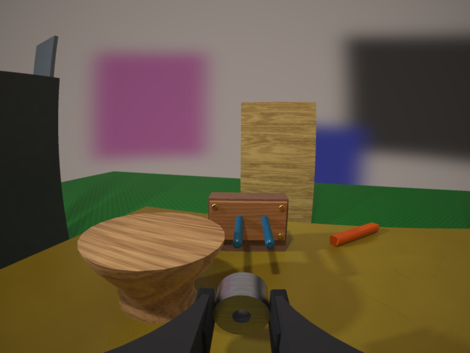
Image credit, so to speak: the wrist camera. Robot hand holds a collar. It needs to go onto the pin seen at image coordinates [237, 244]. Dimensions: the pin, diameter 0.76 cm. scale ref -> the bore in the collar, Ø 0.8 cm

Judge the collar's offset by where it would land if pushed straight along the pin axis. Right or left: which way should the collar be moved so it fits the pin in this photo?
left
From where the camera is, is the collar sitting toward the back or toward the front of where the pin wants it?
front
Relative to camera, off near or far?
Near
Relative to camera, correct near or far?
Far
